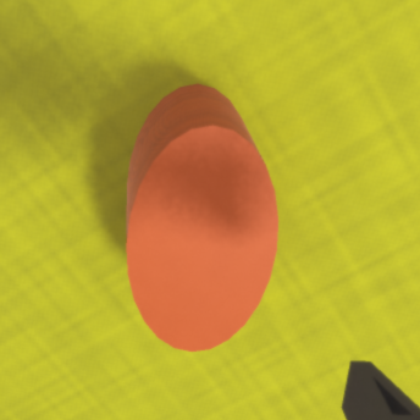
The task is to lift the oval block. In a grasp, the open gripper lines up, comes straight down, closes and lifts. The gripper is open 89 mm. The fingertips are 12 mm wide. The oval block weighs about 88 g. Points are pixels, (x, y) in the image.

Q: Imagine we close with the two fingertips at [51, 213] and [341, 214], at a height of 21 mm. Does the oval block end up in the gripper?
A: Yes
